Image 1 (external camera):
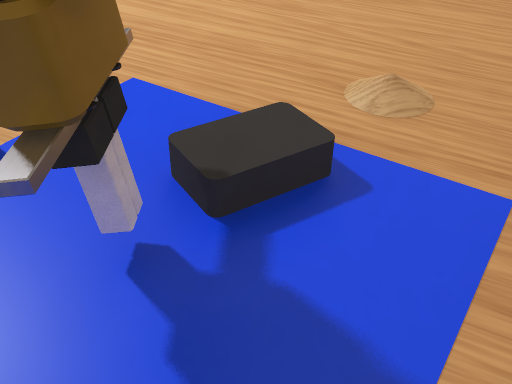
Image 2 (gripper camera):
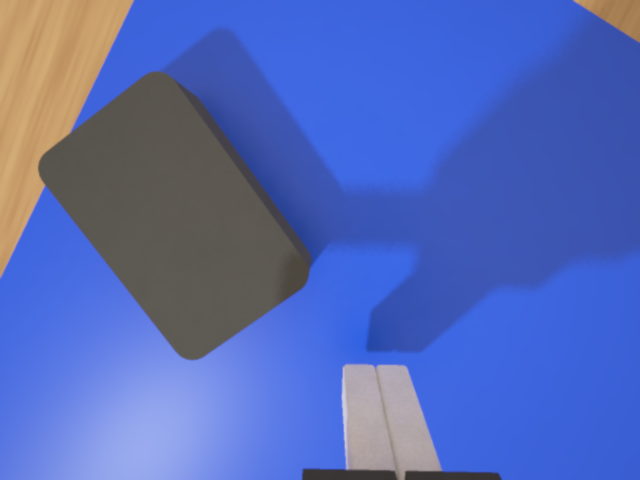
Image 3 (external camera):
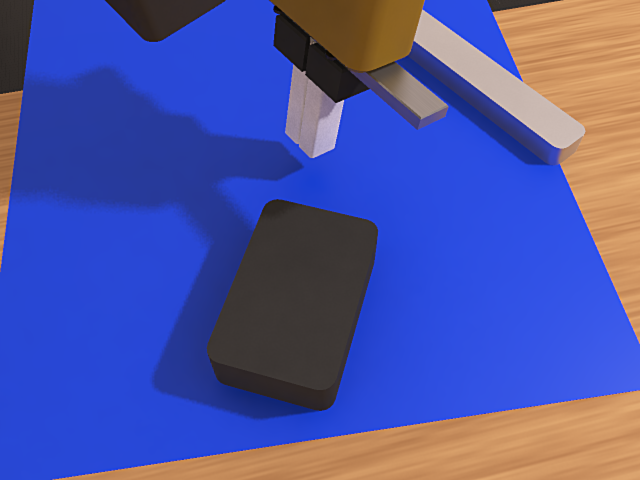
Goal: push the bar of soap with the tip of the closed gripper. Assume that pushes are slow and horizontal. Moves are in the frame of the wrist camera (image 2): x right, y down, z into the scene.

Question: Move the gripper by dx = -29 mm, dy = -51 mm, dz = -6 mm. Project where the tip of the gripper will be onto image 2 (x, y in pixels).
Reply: (287, 231)

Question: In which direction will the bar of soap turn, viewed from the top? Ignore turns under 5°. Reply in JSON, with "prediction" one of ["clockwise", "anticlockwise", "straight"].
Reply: {"prediction": "anticlockwise"}

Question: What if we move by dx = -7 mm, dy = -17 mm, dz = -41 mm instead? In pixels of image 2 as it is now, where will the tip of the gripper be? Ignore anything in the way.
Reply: (370, 374)
